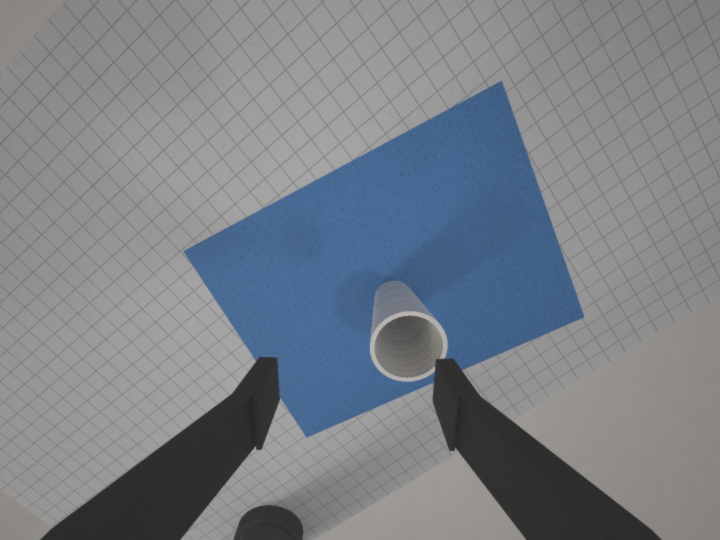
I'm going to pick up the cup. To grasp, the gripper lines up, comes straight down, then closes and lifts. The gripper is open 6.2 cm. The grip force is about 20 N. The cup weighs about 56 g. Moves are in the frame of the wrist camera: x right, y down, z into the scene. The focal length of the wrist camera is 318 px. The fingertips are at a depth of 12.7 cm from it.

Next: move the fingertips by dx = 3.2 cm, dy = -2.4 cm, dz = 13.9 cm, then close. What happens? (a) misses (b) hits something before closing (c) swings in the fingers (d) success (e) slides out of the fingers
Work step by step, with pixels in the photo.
Open fingertips: (359, 293) and (433, 294)
Their height above the table: 8.0 cm
Way in: clear.
The fingers overlap it by 3.0 cm from their tips.
They meet a corner or a slope.
That's too steep for friction to hold.
Answer: e
